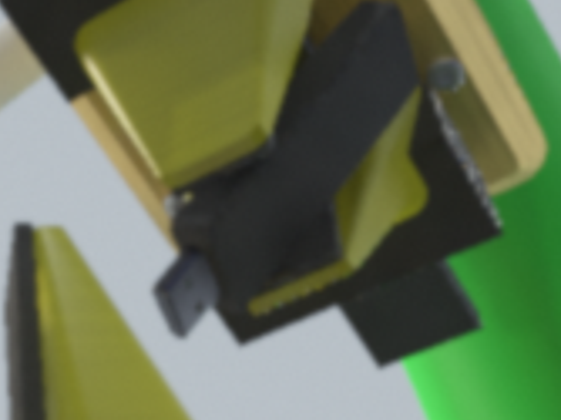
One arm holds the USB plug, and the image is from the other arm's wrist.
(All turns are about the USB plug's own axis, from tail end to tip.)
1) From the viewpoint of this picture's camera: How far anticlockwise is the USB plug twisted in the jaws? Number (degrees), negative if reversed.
-17
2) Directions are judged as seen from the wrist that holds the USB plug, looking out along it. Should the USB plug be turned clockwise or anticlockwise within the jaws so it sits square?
Clockwise
